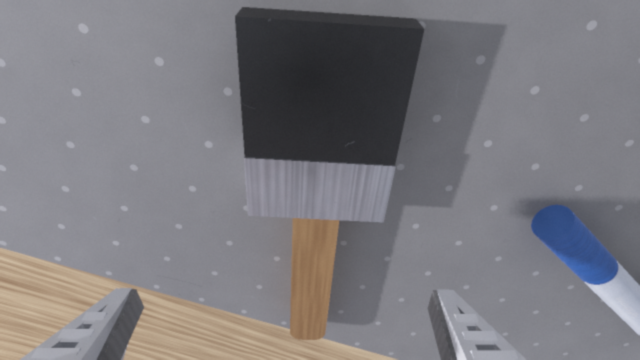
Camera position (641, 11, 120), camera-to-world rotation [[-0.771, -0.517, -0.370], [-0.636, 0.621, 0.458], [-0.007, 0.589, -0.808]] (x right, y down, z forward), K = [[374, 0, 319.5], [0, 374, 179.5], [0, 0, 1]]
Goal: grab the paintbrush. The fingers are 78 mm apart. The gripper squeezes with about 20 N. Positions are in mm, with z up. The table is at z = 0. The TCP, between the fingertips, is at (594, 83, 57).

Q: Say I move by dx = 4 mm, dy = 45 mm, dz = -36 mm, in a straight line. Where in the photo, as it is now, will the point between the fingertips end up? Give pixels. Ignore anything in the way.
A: (217, 271)

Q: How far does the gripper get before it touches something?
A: All the way

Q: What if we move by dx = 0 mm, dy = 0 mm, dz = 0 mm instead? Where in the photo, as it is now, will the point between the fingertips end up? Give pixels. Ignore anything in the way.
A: (285, 297)

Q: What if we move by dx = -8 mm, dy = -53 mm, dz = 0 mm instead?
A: (463, 193)

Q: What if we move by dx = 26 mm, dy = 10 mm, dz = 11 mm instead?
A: (165, 314)
